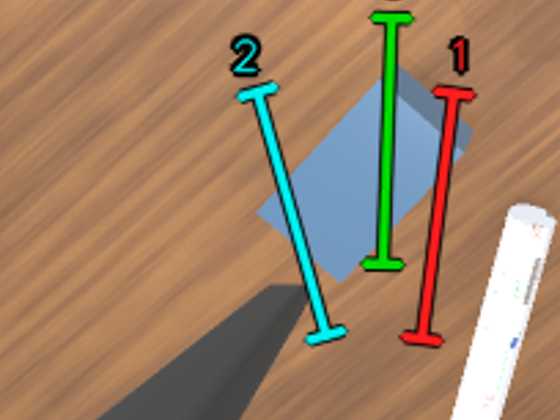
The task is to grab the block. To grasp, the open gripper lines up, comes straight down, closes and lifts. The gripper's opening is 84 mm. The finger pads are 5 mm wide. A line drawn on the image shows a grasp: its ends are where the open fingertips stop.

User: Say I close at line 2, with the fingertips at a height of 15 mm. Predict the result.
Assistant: It slips out as the fingers close.
